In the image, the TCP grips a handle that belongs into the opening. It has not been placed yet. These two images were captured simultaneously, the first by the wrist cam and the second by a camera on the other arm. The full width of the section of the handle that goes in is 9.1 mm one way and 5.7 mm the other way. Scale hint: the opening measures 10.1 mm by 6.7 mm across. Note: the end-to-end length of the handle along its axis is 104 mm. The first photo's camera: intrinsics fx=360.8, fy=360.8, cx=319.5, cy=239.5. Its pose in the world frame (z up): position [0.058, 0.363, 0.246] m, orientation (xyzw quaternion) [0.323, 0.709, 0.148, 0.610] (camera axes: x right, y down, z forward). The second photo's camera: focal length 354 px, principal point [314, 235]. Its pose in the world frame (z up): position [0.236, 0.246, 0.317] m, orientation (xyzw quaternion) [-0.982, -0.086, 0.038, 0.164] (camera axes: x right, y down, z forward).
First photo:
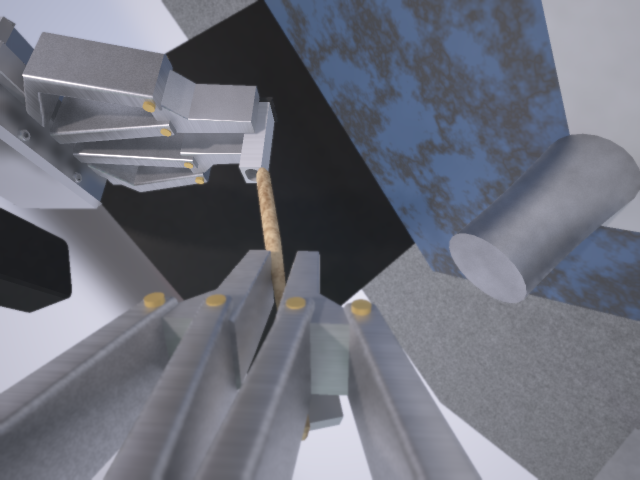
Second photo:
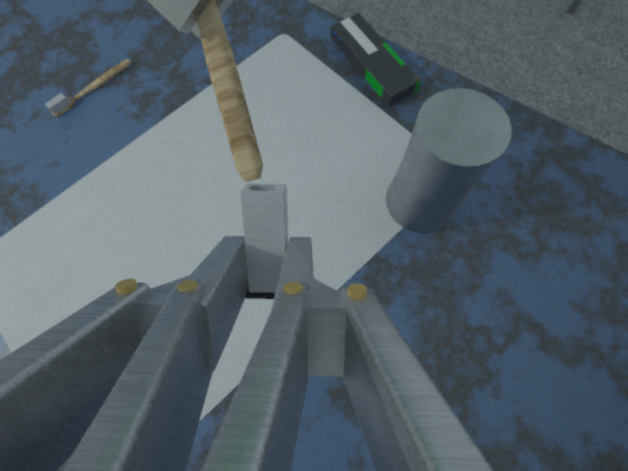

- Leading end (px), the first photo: [262, 172]
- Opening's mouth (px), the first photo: [253, 175]
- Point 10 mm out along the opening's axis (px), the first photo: [250, 195]
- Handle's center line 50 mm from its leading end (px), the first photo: [276, 265]
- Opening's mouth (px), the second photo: [264, 187]
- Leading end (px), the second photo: [253, 179]
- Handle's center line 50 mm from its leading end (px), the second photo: [210, 23]
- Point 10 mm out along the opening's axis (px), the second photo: [262, 156]
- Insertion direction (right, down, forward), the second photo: [0.00, 0.92, 0.39]
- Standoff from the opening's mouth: 1 mm
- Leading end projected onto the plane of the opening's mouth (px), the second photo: [253, 183]
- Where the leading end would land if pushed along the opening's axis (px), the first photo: [262, 169]

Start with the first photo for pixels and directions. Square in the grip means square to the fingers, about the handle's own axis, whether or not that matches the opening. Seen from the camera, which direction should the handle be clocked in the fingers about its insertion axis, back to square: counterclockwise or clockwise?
counterclockwise

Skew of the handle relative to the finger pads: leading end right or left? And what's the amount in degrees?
Left, 14.8 deg

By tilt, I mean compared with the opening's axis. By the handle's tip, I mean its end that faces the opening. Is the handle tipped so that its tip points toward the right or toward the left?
Its tip points toward the left.

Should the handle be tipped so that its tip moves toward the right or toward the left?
Its tip should move toward the right.

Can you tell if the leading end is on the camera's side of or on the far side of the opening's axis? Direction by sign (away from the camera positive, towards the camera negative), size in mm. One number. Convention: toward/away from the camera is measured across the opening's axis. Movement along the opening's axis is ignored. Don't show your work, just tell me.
-6

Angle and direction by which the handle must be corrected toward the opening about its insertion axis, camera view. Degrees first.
9.3° counterclockwise

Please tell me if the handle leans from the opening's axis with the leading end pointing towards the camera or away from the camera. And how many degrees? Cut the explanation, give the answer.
Away, 19.0 deg

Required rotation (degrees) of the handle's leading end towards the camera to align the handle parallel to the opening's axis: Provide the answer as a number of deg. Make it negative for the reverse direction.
19.0

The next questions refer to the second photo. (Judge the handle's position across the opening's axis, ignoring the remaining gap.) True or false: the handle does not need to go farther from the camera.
True

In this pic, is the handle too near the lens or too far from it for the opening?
Too far
